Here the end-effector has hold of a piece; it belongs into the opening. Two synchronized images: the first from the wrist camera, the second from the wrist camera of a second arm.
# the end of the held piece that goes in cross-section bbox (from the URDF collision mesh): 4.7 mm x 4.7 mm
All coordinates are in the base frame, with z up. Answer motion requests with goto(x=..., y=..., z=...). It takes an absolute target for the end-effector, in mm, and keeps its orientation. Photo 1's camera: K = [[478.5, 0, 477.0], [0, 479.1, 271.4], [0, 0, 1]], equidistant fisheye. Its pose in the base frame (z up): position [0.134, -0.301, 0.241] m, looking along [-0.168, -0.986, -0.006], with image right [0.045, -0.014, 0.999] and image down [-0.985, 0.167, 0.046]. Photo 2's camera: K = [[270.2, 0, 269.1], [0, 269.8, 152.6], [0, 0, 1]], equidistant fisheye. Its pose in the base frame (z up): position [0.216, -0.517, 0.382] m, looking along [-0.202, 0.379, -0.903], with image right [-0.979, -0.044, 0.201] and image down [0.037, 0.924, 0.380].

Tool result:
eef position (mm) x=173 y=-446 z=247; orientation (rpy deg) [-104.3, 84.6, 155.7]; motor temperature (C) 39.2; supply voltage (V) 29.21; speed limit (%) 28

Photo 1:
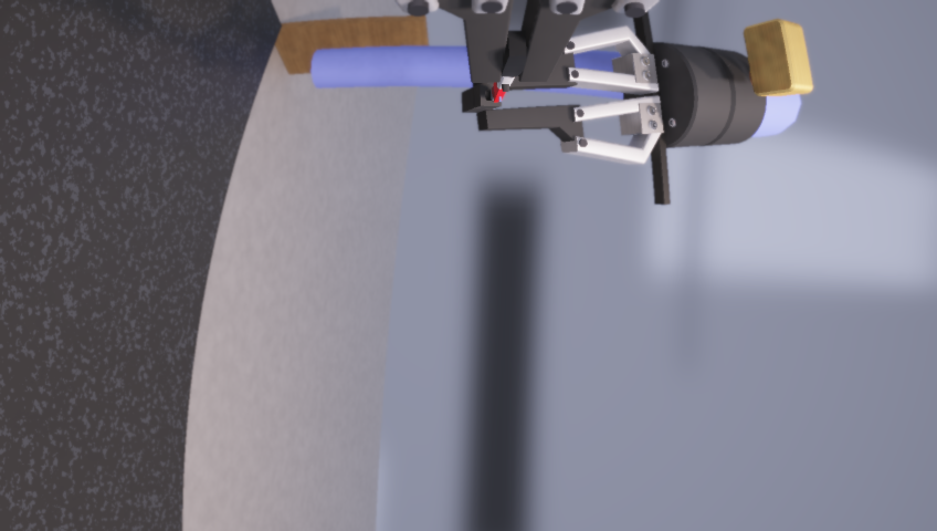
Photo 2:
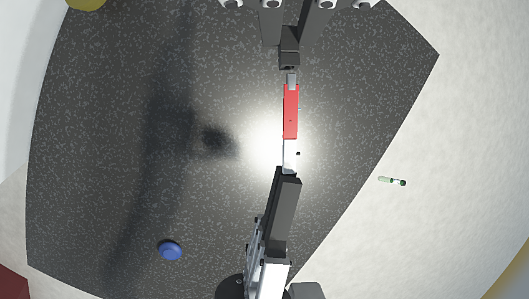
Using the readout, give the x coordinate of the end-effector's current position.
173
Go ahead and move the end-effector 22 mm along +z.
goto(x=173, y=-446, z=269)
